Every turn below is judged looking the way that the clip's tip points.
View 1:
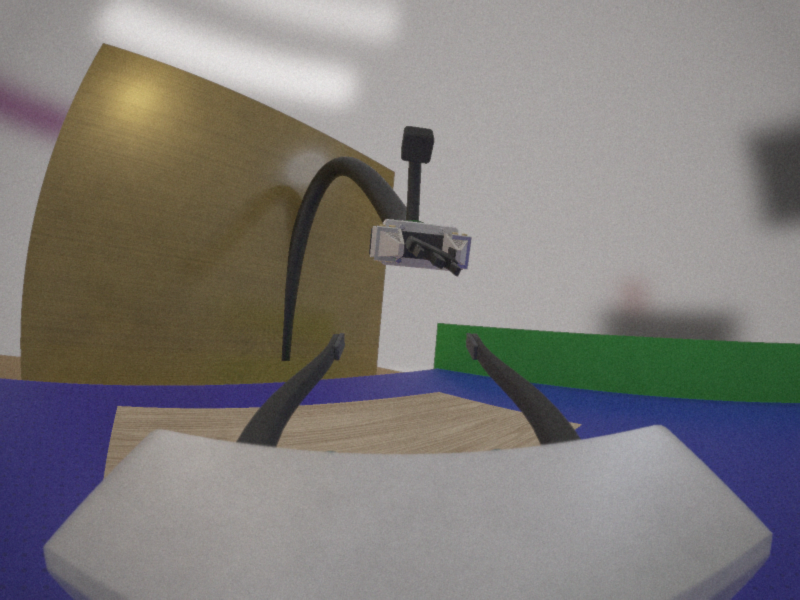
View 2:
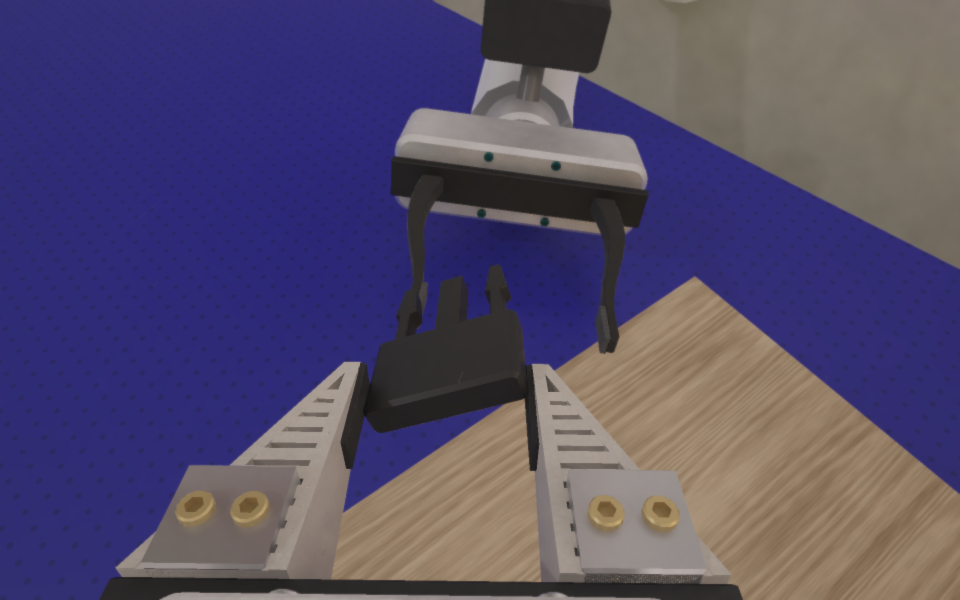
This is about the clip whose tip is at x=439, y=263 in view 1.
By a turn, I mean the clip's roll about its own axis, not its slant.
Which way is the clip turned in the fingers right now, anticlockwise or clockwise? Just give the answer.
Anticlockwise
